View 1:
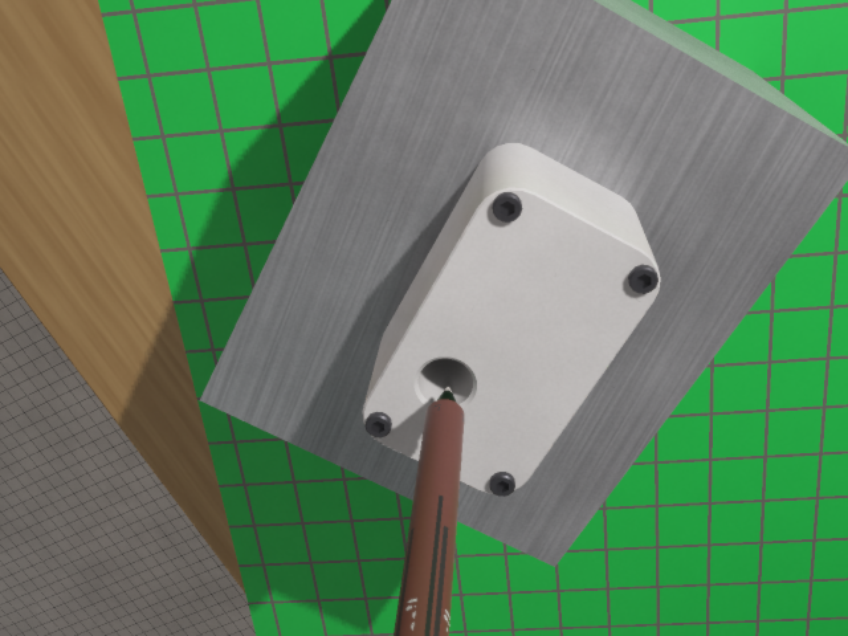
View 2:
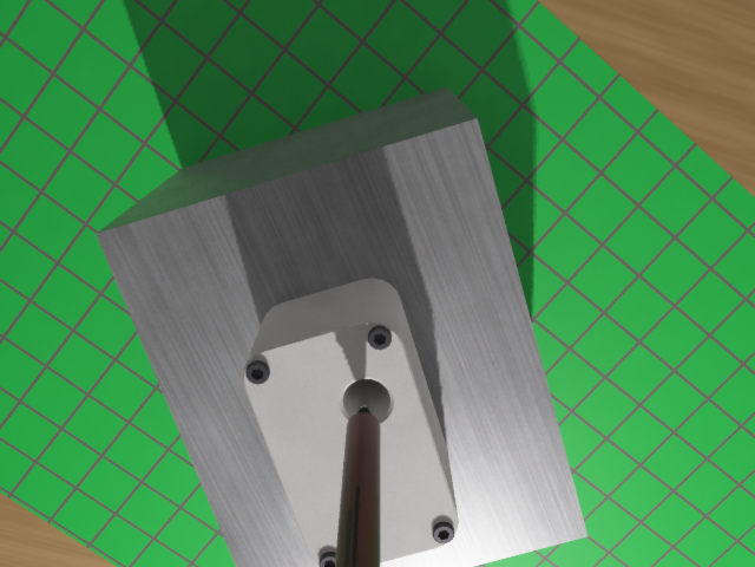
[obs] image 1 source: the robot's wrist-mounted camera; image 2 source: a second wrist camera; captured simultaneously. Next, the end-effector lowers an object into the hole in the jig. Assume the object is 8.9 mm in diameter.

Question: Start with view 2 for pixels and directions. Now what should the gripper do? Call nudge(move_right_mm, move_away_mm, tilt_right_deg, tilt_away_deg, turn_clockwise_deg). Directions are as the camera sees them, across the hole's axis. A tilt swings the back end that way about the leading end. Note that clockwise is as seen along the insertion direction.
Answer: nudge(0.6, -0.4, 0, 0, 0)
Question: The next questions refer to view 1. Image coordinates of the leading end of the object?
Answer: (448, 388)
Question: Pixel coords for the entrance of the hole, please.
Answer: (445, 384)
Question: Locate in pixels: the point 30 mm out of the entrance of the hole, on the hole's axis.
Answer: (437, 454)
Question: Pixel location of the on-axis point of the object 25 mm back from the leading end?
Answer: (441, 446)
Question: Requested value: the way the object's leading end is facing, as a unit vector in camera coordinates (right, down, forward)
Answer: [0.06, -0.42, 0.90]
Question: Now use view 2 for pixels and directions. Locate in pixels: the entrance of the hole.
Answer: (366, 402)
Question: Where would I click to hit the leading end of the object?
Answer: (364, 406)
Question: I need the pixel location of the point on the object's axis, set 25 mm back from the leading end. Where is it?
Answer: (362, 451)
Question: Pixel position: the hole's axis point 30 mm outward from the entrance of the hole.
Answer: (364, 457)
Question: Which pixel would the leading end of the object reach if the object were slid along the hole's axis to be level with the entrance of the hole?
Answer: (364, 403)
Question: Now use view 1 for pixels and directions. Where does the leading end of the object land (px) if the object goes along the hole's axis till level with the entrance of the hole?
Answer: (448, 385)
